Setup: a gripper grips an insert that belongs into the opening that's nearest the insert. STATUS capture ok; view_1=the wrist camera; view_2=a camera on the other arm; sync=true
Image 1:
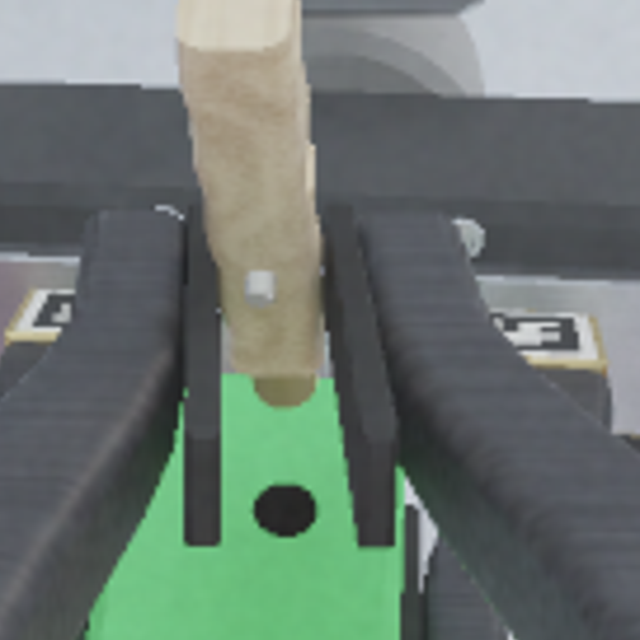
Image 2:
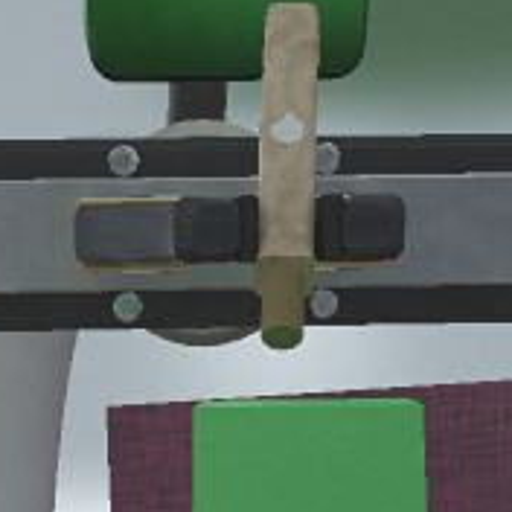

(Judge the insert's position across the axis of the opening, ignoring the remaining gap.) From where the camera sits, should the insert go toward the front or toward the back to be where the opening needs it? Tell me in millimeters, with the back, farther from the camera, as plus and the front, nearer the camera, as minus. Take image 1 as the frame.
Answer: -3.9 mm
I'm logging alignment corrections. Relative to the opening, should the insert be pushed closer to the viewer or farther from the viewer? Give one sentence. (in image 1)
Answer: It should be pushed closer to the viewer.
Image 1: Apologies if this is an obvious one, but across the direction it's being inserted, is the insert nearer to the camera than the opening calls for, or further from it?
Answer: further
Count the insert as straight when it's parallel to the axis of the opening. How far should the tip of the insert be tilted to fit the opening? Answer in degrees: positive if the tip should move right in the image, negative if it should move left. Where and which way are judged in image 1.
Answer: -2.9°
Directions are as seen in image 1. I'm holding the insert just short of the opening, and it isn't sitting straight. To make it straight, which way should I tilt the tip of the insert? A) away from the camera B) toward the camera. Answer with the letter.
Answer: B
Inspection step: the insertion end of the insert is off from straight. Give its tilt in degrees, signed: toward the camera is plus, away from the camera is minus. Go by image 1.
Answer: -8.9°
